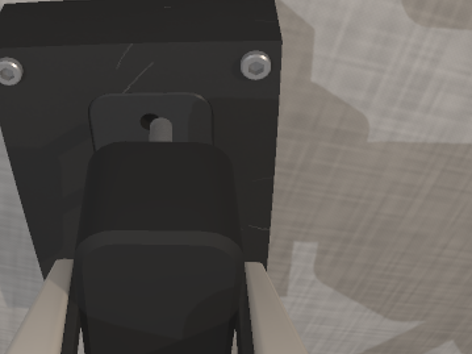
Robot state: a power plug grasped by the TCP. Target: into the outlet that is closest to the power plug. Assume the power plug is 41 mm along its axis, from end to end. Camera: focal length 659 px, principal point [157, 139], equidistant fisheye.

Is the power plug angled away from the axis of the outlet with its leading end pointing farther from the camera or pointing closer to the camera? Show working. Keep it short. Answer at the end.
Leading end at [160, 163]
30 mm back along its center line: [158, 271]
If it were straight, that would be at [150, 278]
The difference has a component of 7.5 px closer to the camera
At about 3.61 px/mm, that's 7.5 / 3.61 = 2.1 mm
Its rear end leans asin(2.1 / 30) = 4° that way, so its leading end points farther from the camera
So: farther
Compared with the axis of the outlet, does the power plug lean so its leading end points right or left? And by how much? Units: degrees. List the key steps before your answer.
Leading end at [160, 163]
30 mm back along its center line: [158, 271]
If it were straight, that would be at [150, 278]
The difference has a component of 7.2 px right
At about 5.83 px/mm, that's 7.2 / 5.83 = 1.2 mm
Its rear end leans asin(1.2 / 30) = 2° that way, so its leading end points left
So: left, 2°
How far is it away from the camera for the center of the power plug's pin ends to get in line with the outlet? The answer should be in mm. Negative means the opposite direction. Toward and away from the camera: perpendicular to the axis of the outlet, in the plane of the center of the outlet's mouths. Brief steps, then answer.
Leading end at [160, 163], outlet at [153, 153]
Gap along the axis ≈ 16.0 mm
Pushed straight in, it lands at [164, 116]
Its miss has a component of 38.5 px closer to the camera
Scale that way ≈ 3.38 px/mm
Offset = 38.5 / 3.38 = 11.4 mm
So: 11.4
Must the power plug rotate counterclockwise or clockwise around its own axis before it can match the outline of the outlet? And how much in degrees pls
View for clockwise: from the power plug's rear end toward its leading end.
counterclockwise, 4°
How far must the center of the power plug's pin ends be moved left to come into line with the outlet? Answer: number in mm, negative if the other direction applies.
1.7
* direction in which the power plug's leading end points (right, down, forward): [0.01, -0.58, 0.81]
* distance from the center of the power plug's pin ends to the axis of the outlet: 11.5 mm
